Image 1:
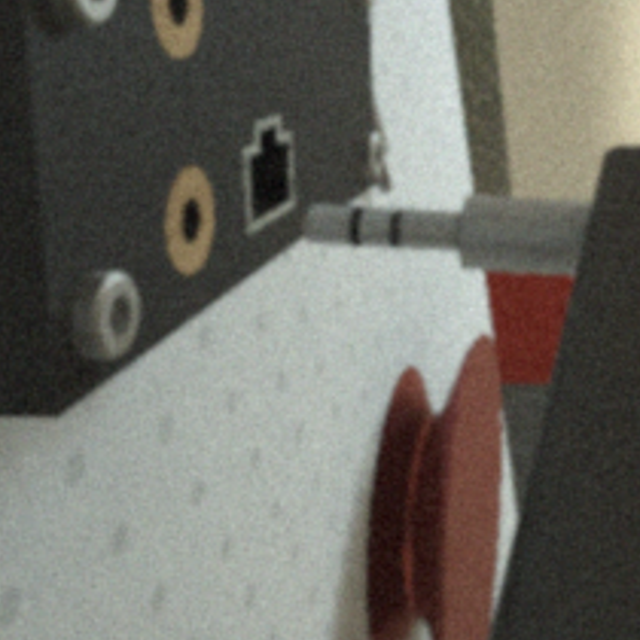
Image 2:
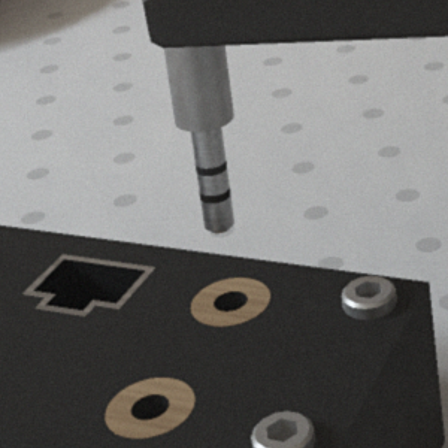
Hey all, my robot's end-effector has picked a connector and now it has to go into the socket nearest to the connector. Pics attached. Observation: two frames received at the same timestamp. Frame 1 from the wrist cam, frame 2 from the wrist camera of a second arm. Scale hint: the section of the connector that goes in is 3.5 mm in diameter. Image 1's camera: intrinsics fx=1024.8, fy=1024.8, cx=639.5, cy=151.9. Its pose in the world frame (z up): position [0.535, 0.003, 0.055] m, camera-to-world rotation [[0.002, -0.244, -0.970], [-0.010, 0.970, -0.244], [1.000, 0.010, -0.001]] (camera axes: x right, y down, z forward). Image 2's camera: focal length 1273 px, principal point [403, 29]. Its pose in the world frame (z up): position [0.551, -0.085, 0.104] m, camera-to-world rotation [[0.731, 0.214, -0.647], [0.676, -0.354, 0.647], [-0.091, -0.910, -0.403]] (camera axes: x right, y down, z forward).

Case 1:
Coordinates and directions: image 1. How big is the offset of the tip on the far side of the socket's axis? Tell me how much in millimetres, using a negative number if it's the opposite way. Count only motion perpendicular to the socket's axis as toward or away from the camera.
-0.2
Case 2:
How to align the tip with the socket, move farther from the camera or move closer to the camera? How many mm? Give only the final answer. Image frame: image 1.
farther, 0.2 mm
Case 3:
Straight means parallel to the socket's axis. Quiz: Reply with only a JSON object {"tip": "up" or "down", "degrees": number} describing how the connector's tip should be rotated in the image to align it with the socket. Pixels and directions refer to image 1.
{"tip": "down", "degrees": 2}
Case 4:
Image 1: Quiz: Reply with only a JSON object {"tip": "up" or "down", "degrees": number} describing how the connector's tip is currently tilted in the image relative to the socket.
{"tip": "up", "degrees": 2}
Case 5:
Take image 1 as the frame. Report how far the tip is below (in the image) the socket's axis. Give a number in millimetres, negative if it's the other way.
0.2
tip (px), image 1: [306, 223]
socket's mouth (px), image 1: [190, 220]
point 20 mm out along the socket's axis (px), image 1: [417, 222]
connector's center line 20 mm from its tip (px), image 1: [533, 235]
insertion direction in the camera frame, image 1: [-1.00, -0.01, 0.00]
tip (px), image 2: [220, 227]
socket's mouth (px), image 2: [230, 301]
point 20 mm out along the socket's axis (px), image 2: [204, 154]
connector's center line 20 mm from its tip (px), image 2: [197, 69]
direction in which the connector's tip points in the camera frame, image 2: [0.07, 0.93, 0.37]
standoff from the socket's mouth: 10.2 mm
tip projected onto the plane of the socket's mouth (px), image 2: [232, 301]
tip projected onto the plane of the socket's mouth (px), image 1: [189, 222]
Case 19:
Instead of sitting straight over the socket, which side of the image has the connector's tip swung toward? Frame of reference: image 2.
Left
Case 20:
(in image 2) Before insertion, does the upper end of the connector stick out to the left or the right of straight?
right
